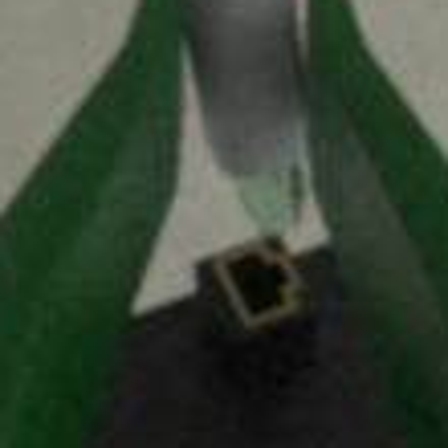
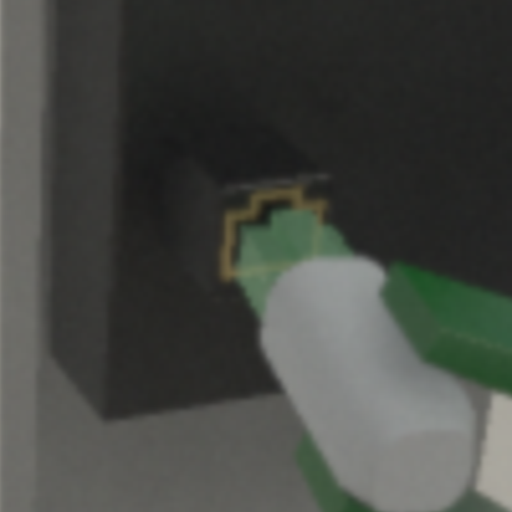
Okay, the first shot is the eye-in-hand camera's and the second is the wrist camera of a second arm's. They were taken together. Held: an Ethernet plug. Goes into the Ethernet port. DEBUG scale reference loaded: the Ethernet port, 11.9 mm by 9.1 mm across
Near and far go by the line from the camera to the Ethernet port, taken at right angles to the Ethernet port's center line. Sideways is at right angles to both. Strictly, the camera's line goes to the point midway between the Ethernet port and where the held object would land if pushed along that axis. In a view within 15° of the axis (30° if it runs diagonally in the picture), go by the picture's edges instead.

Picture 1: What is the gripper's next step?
Swing the Ethernet plug's tail end 7° to the right and 5° toward the viewer, pivoting on its leading end. Move the Ethernet plug 0.2 cm to the left and 0.6 cm toward the viewer. Then guide it straight in.
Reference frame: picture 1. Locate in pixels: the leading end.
(268, 209)
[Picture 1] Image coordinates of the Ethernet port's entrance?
(255, 283)
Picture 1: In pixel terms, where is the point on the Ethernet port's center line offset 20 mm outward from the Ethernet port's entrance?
(256, 207)
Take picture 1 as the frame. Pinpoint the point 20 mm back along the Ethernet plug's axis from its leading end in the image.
(254, 118)
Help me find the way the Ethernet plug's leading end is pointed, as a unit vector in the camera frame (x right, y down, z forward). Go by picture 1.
[0.12, 0.76, 0.64]
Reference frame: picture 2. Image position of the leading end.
(284, 250)
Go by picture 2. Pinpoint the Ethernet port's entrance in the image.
(272, 239)
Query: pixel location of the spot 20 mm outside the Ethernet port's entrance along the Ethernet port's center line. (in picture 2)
(341, 304)
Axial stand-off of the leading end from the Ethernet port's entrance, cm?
1.2 cm
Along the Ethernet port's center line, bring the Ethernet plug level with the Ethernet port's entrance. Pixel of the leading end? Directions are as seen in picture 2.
(244, 212)
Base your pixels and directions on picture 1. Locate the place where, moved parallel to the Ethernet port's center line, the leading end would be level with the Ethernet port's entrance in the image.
(267, 253)
